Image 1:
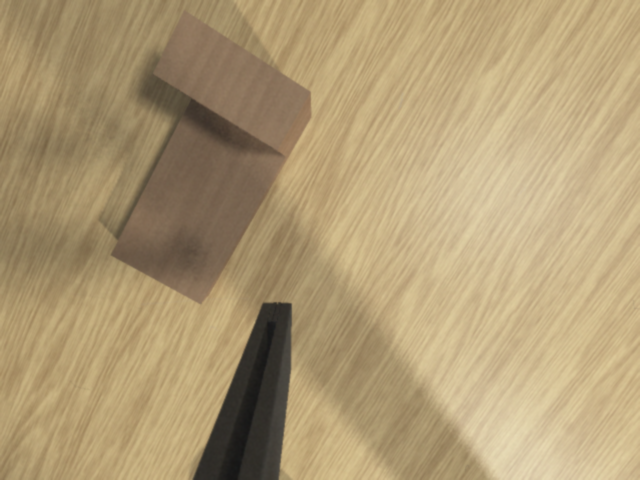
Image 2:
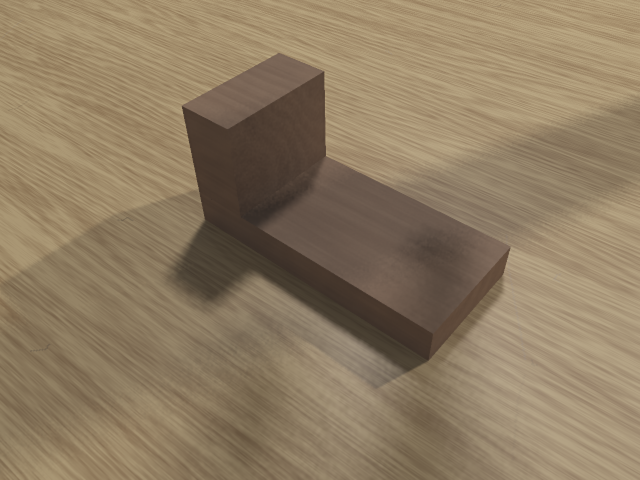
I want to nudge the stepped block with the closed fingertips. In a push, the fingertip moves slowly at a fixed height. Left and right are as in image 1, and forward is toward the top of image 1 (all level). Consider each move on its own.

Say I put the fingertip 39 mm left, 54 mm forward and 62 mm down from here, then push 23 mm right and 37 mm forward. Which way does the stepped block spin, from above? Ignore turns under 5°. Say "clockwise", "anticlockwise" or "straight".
straight

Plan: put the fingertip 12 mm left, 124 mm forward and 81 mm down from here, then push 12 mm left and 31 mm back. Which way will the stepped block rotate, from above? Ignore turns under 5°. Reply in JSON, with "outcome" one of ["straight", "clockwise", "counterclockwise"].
{"outcome": "straight"}
